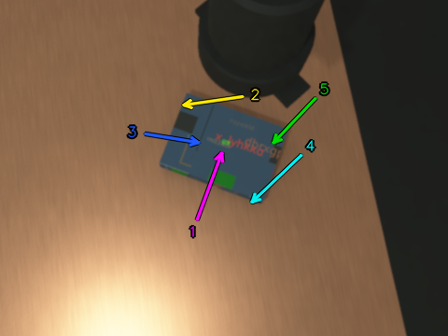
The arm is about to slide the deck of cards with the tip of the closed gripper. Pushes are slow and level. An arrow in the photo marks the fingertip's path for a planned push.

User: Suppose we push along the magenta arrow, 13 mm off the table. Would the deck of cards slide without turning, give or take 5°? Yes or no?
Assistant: Yes
